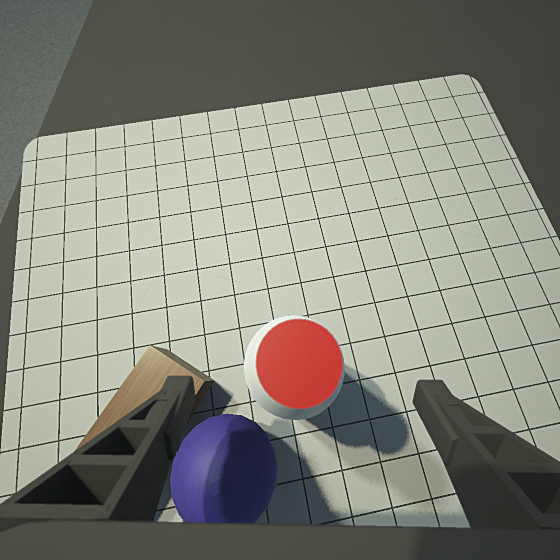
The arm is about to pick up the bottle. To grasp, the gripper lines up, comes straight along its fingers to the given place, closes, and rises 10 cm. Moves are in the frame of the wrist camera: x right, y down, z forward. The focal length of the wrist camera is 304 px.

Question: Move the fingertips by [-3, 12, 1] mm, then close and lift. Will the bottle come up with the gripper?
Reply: No.
